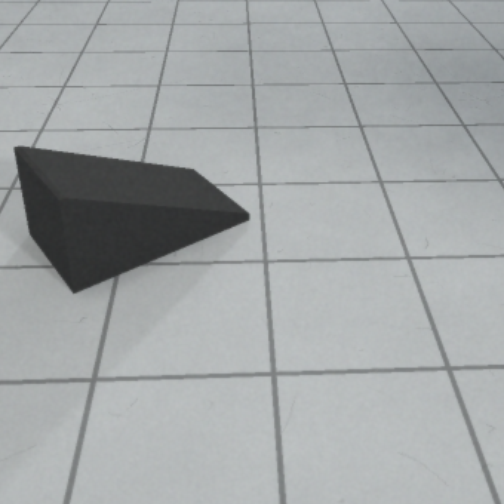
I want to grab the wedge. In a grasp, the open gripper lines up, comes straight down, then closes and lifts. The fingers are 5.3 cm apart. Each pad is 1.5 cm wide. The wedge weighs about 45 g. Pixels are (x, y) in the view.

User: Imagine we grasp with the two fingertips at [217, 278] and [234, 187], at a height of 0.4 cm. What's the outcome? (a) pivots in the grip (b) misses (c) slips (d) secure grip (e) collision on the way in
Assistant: c
